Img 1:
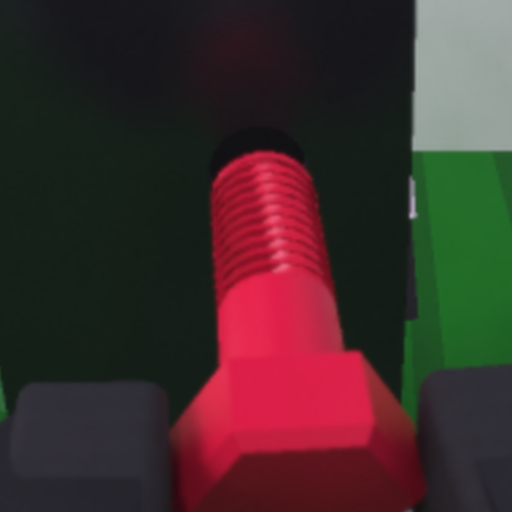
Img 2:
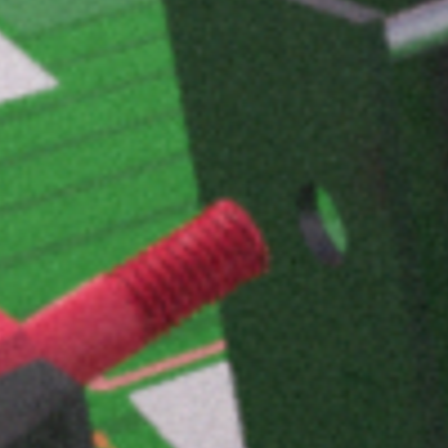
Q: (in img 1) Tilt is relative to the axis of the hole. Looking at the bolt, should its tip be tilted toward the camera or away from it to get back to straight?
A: away
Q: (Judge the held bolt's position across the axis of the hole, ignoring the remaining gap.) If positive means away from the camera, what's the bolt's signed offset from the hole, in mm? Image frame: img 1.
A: -2.5 mm
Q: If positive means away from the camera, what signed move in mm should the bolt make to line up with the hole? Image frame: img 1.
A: +2.5 mm
